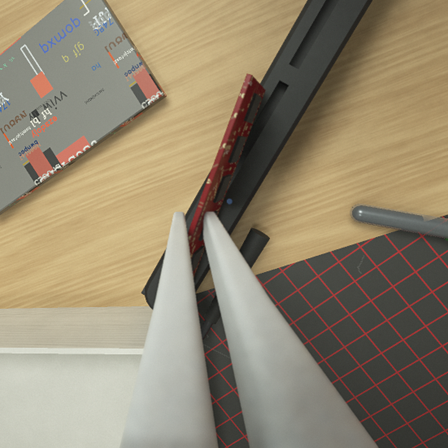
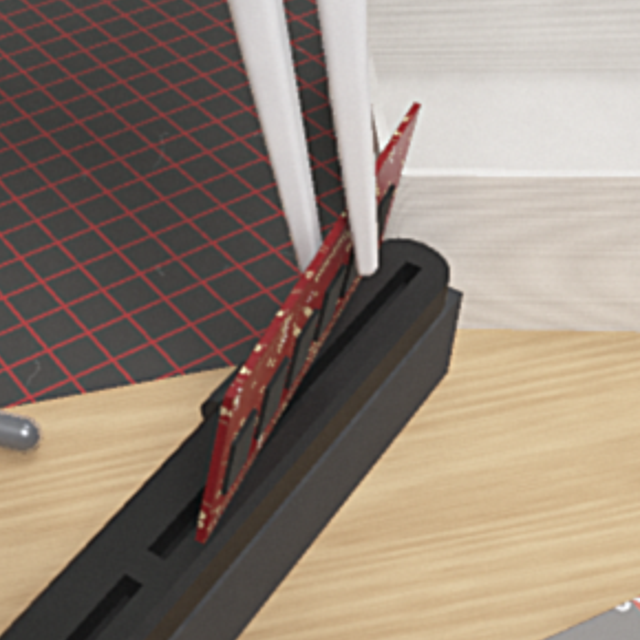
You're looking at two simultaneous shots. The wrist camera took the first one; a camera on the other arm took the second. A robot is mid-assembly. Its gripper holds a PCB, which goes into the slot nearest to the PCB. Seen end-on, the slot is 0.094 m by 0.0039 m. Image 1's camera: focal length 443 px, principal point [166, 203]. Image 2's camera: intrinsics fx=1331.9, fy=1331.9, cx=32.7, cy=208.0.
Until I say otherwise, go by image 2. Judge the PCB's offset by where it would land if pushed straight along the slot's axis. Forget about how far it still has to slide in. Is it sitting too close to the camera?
No
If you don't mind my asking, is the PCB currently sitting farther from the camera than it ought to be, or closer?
farther
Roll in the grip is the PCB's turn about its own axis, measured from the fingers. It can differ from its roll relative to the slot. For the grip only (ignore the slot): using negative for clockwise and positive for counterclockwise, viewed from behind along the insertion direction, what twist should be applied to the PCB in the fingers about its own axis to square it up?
20°
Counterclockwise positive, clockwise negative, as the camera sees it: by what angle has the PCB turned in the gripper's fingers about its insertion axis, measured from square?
-20°
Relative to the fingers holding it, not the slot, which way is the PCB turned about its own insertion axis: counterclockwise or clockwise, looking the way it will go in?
Clockwise
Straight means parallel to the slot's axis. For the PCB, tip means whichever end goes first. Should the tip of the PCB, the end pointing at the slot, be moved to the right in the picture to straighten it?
Yes
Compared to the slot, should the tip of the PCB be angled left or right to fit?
Right.
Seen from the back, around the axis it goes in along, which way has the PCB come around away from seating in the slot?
Counterclockwise
